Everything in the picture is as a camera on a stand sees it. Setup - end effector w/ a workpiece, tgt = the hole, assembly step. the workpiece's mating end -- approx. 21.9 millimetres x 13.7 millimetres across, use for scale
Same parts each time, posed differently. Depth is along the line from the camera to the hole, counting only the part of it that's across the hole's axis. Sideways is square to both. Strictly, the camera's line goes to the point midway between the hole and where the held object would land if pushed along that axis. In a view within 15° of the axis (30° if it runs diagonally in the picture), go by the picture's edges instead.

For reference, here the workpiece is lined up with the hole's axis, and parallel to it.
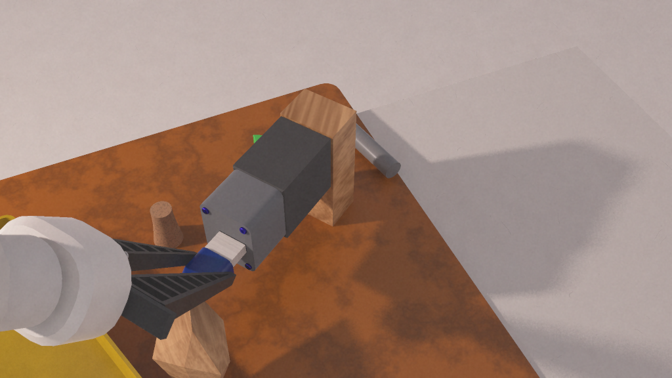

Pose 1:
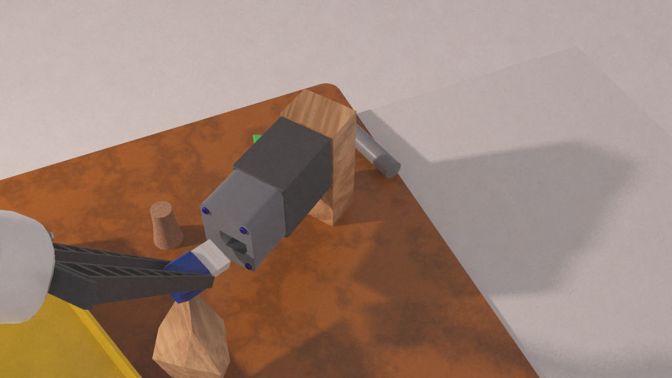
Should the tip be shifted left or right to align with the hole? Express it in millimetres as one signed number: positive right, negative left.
+2.0
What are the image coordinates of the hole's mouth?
(233, 243)

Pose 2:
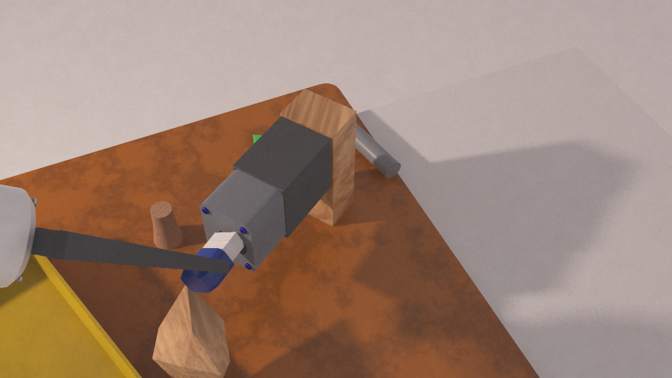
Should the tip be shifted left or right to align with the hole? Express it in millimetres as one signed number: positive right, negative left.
+3.2
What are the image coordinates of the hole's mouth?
(233, 243)

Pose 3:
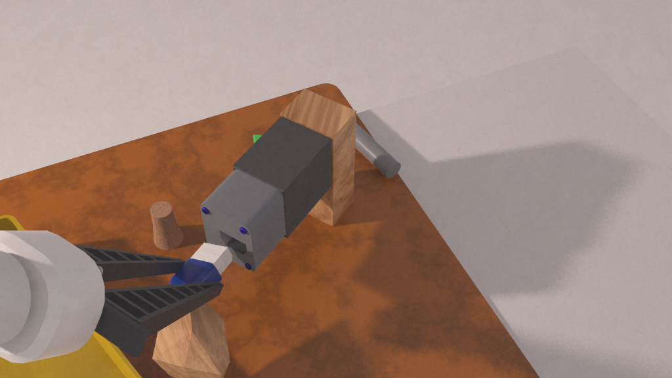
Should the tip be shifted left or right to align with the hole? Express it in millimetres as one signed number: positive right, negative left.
+3.1
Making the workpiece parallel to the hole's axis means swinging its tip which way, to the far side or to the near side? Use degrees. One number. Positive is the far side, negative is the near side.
-2
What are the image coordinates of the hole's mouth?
(233, 243)

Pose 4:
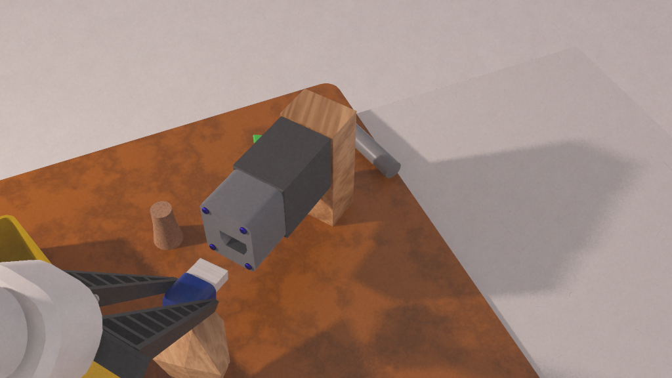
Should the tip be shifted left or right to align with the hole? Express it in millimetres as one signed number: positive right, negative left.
-2.7
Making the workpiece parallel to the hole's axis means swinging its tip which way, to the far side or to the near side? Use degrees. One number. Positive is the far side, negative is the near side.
-11
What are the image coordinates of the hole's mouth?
(233, 243)

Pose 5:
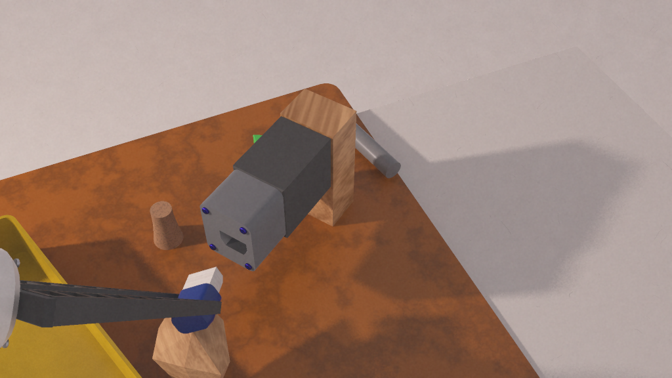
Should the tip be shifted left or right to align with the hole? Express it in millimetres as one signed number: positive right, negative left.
-2.4
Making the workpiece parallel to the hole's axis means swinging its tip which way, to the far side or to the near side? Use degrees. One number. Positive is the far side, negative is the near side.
-23
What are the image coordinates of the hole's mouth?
(233, 243)

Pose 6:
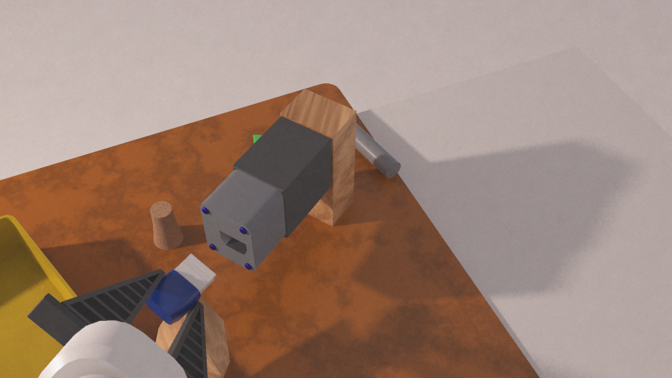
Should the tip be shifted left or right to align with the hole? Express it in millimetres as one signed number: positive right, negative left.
+4.5
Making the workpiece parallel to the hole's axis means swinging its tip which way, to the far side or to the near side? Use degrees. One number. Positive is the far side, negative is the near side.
0
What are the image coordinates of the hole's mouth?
(233, 243)

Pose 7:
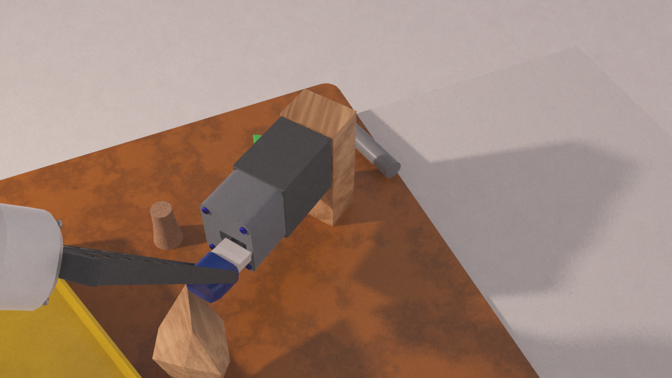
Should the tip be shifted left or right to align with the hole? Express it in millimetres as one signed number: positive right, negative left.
-5.9
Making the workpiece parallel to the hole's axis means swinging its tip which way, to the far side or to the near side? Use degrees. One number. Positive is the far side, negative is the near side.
-7
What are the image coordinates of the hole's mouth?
(233, 243)
